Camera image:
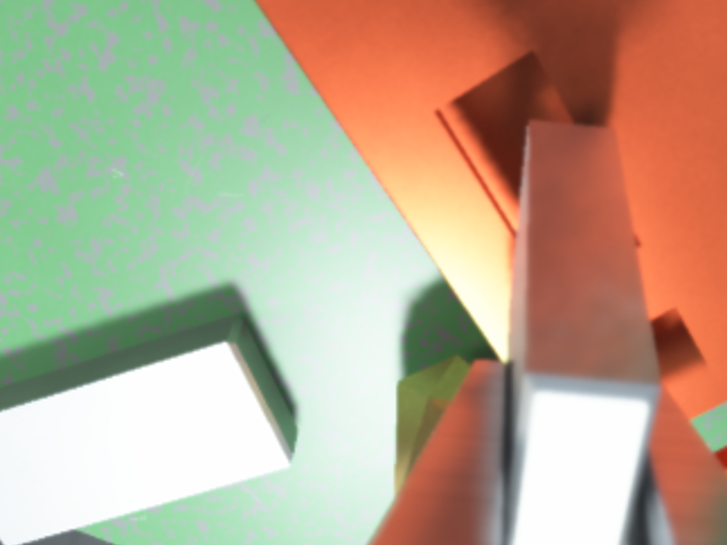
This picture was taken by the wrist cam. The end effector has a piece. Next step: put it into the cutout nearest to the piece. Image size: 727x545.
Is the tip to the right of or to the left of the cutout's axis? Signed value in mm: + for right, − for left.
0.8
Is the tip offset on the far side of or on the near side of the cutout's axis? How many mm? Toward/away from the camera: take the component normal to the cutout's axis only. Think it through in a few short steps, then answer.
Tip at (558, 220), cutout at (542, 181)
Gap along the axis ≈ 3.3 mm
Pushed straight in, it lands at (556, 211)
Its miss has a component of 33.4 px to the far side
Scale that way ≈ 6.56 px/mm
Offset = 33.4 / 6.56 = 5.1 mm
So: 5.1 mm to the far side
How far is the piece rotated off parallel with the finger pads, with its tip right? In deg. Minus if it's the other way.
0
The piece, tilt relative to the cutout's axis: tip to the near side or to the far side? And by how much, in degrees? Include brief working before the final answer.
If it were straight, the piece would be seen about 23° from end-on
It's seen about 25° from end-on
Its tail end leans 25 - 23 = 2° to the far side, so its tip points to the near side
So: 2° to the near side
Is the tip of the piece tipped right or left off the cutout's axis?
right
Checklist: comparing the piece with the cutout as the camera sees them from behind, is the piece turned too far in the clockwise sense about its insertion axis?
Yes
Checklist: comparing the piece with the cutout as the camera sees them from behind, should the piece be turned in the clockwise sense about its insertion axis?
No
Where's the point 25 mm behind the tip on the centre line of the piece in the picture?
(562, 306)
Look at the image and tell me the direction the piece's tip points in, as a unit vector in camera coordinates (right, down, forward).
[0.03, -0.58, 0.81]
